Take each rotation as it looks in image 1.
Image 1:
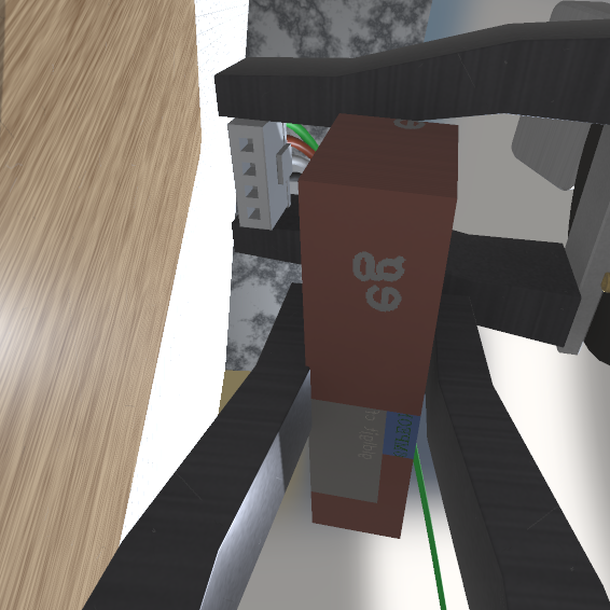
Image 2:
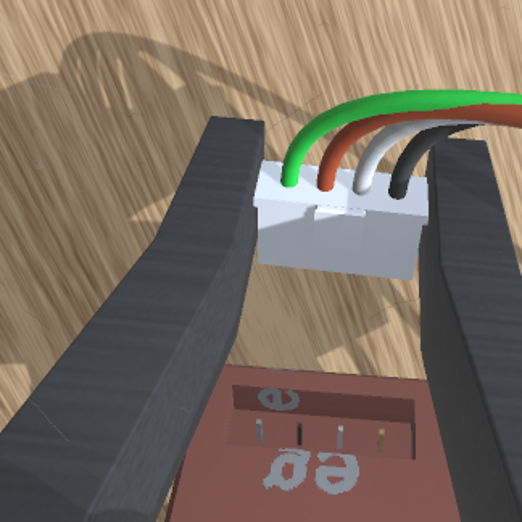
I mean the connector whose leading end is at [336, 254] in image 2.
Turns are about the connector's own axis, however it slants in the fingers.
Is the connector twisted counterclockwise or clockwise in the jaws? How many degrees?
Counterclockwise, 1°
